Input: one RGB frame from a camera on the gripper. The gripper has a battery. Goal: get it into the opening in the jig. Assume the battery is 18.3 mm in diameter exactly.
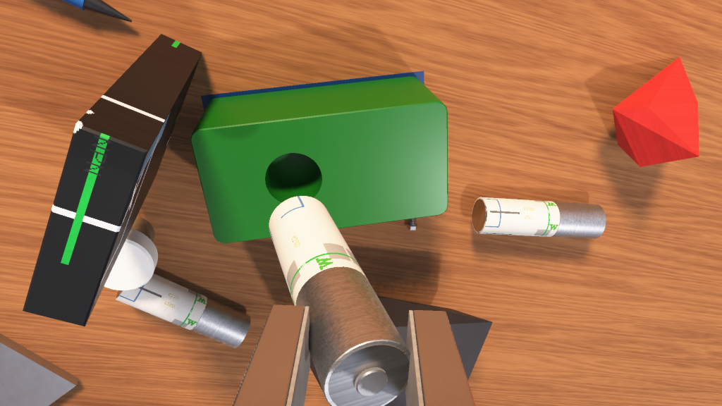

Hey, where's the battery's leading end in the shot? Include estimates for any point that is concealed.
[299, 223]

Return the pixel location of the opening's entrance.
[293, 179]

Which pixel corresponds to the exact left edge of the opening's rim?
[265, 180]

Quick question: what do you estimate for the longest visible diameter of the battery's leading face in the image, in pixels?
61

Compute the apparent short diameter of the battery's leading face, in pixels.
52

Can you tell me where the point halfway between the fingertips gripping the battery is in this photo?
[357, 338]

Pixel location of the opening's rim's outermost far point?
[294, 204]

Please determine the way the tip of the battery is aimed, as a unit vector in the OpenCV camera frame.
[-0.31, -0.43, 0.85]

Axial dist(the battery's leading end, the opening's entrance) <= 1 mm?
No

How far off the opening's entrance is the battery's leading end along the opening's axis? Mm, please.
42.2 mm

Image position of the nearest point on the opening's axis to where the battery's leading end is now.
[295, 234]

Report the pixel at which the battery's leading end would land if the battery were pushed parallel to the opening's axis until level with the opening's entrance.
[297, 170]

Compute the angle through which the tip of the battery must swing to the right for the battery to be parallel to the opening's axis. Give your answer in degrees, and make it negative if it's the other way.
11

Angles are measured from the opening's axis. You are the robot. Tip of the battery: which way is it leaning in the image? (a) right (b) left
b

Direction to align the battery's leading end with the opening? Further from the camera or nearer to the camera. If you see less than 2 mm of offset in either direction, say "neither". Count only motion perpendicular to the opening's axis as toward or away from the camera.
Further

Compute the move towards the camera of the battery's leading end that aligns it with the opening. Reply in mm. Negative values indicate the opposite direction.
-3.8

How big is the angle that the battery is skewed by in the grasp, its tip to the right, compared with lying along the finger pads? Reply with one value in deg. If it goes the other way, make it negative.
-19

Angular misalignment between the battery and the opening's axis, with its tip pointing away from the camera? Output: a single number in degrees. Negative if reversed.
0
